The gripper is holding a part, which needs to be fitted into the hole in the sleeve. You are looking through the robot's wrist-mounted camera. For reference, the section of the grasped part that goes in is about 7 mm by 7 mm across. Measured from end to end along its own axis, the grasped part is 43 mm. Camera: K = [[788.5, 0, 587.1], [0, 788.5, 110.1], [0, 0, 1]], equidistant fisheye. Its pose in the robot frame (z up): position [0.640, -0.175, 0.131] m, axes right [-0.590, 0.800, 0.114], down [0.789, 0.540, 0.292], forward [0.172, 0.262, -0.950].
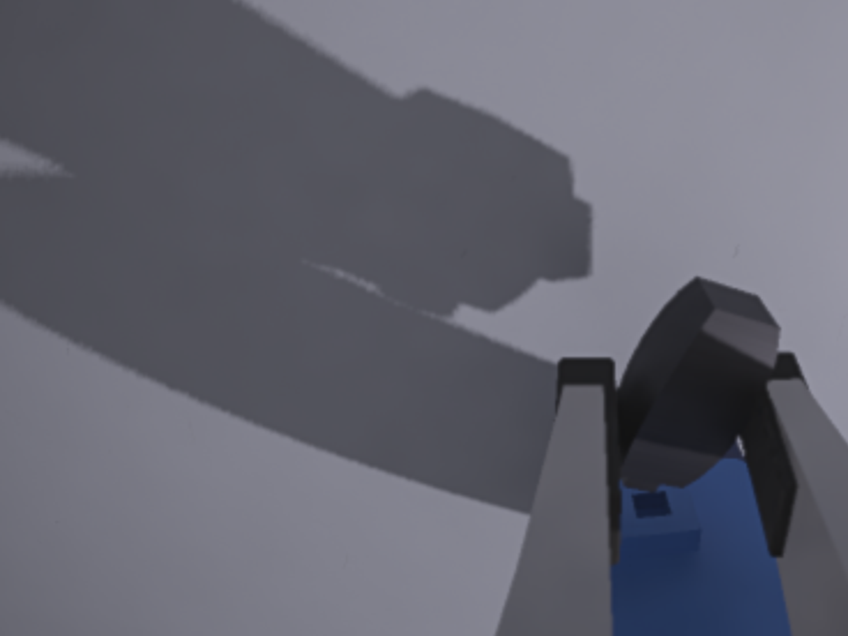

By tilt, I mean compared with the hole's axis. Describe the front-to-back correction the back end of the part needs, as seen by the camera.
Leaning toward the camera
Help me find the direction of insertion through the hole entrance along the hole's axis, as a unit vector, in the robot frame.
[0.81, 0.59, 0.00]
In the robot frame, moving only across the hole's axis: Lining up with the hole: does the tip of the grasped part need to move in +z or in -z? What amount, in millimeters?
1.9 mm -z
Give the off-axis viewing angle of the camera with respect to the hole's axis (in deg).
44
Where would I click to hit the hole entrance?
(651, 504)
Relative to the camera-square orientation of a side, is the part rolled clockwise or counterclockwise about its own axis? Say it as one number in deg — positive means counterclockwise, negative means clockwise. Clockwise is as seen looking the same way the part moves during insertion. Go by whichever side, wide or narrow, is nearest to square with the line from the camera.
31
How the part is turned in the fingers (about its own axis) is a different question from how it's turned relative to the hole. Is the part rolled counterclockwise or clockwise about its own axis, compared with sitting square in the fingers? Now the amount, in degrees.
9° counterclockwise
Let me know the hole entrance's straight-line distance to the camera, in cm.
16.8 cm
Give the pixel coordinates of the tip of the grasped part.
(634, 480)
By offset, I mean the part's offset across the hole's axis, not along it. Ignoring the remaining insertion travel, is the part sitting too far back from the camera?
No.
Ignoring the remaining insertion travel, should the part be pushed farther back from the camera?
Yes.
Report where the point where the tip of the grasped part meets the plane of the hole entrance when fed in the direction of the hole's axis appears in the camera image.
(632, 512)
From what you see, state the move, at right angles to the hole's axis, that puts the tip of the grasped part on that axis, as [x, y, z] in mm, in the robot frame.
[-2.5, 3.4, -1.9]
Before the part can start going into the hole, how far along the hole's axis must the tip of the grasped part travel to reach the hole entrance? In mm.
9.6 mm
